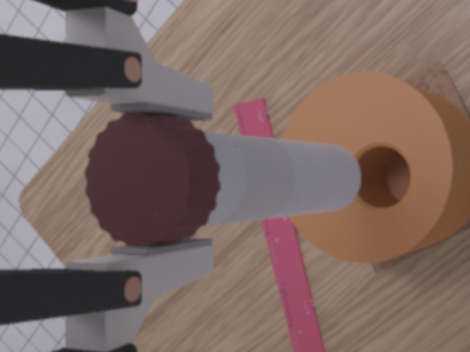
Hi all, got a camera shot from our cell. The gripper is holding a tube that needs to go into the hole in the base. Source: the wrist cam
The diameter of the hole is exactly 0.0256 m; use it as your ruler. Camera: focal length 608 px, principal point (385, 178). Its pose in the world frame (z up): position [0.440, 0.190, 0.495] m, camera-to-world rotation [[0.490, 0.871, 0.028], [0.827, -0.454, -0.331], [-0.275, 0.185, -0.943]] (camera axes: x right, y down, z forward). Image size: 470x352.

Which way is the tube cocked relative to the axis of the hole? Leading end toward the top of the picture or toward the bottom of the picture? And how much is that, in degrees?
0°
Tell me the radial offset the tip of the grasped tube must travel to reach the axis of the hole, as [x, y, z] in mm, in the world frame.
[0.5, 1.1, 0.1]
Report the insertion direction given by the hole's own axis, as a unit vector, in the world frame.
[0.20, 0.00, -0.98]
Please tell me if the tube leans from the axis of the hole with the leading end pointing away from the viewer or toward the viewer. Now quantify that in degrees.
0°
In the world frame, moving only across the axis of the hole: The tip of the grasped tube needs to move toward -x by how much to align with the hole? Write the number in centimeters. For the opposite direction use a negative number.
-0.1
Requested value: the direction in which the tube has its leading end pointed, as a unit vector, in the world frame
[0.20, 0.00, -0.98]
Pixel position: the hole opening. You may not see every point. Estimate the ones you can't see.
(379, 177)
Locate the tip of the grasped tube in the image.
(332, 177)
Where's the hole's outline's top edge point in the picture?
(379, 145)
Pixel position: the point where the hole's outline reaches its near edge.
(409, 176)
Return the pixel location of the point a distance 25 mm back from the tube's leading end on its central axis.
(295, 178)
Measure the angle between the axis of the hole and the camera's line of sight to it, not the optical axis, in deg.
22°
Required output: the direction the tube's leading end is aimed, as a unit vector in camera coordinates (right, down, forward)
[0.37, -0.01, 0.93]
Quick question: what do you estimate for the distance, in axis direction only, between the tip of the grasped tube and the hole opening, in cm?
4.1 cm
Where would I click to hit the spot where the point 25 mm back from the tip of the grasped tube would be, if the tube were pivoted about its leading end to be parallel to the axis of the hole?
(295, 177)
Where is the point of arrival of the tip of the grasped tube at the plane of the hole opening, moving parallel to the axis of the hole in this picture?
(377, 177)
